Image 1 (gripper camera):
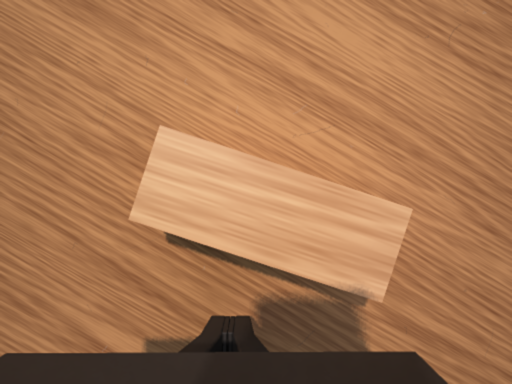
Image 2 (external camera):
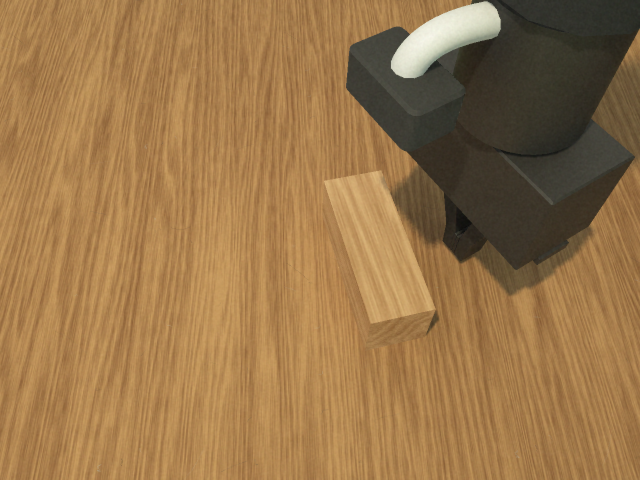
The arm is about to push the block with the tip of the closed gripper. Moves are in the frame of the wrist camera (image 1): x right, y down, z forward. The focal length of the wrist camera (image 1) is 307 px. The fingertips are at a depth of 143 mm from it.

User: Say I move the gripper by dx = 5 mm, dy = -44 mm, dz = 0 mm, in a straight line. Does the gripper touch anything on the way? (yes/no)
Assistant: yes
